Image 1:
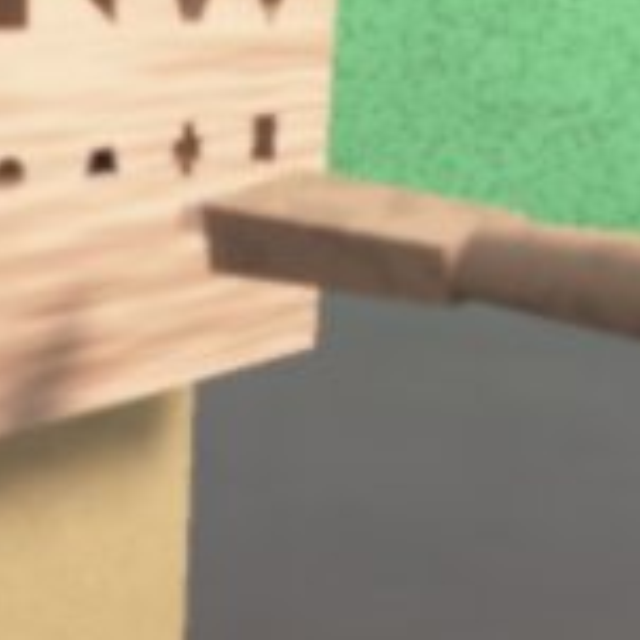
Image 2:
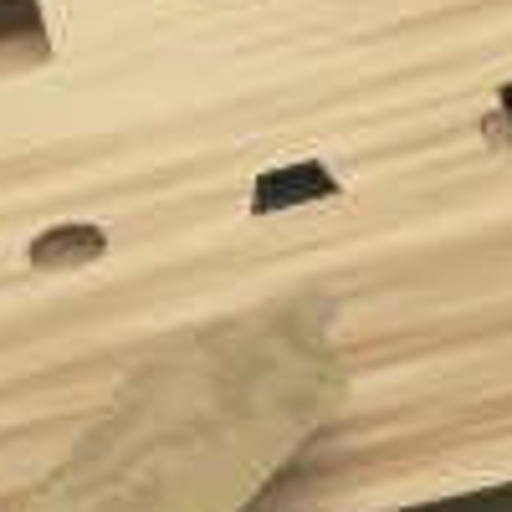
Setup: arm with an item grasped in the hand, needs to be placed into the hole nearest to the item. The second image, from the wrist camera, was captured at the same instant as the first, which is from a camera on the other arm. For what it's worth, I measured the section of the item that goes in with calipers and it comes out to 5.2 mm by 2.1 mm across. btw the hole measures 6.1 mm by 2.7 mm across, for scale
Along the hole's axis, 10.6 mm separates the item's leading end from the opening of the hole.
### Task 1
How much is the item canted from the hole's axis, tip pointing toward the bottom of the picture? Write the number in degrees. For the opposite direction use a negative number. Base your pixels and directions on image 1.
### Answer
-2
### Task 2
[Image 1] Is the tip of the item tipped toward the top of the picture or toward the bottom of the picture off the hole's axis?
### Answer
Up
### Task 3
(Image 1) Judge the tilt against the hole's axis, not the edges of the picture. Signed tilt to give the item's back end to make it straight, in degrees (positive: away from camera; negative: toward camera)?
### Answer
+21°
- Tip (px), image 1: (196, 210)
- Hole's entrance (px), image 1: (102, 161)
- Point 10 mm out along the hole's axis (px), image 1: (193, 169)
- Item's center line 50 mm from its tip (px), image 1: (606, 281)
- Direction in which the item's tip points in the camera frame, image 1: [-0.54, -0.32, 0.78]
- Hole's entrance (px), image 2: (291, 185)
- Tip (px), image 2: (301, 303)
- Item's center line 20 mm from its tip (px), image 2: (170, 460)
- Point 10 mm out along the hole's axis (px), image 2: (287, 245)
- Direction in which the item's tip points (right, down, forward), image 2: [0.48, -0.55, 0.68]
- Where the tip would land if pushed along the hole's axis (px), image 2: (305, 238)
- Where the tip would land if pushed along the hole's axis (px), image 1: (101, 201)
